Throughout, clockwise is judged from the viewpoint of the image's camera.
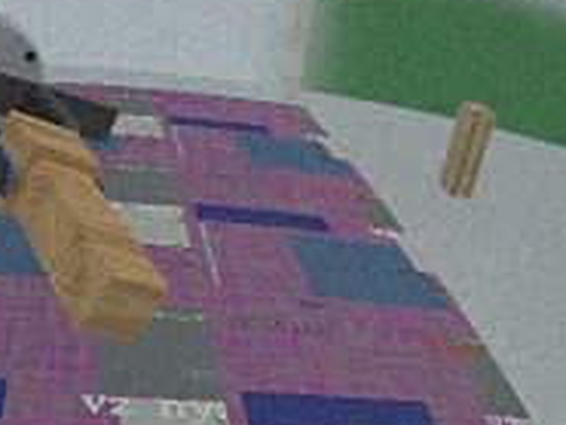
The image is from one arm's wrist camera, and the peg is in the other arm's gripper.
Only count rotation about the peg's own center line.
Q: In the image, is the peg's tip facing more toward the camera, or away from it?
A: Toward

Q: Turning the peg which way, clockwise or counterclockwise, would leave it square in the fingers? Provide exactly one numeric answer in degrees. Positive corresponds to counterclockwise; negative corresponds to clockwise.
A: 4
